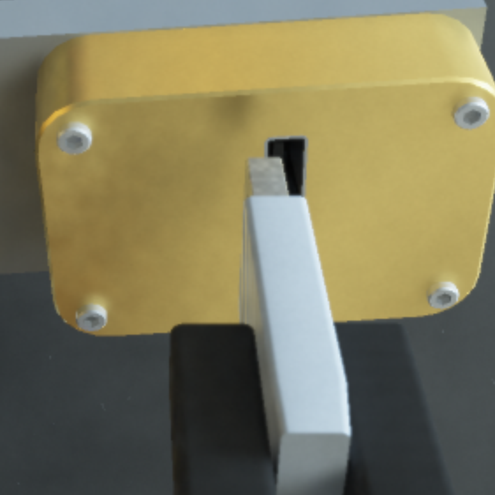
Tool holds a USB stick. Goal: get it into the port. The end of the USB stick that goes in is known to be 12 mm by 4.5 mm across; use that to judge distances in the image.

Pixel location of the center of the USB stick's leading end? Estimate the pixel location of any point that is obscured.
(260, 195)

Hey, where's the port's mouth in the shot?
(285, 173)

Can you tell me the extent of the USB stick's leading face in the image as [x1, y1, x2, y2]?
[241, 156, 281, 232]

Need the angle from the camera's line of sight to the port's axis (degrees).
42

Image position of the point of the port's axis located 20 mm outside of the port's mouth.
(307, 278)

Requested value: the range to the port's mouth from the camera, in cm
17.0 cm

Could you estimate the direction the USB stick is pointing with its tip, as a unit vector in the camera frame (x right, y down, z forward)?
[0.00, -0.51, 0.86]

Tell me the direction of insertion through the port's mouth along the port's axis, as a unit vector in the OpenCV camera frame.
[-0.04, -0.61, 0.79]

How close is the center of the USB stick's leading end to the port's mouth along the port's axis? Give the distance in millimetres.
10 mm

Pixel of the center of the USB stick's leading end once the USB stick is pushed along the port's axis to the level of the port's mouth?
(251, 147)

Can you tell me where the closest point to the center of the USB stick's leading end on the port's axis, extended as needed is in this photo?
(295, 221)

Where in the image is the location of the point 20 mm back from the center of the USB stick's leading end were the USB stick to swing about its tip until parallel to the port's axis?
(282, 311)

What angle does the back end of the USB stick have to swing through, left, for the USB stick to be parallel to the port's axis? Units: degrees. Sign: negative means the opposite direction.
-1

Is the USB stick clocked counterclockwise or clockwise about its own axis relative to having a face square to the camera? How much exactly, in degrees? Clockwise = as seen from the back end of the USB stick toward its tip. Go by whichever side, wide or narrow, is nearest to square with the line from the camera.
11° clockwise

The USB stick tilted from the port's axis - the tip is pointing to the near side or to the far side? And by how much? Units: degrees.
7° to the far side

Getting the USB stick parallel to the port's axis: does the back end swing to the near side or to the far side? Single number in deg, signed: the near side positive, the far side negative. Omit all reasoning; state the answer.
-7

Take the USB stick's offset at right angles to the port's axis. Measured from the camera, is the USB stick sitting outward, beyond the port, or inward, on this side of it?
Inward

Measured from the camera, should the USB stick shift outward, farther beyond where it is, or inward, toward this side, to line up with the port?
Outward

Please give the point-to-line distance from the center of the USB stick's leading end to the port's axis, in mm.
7
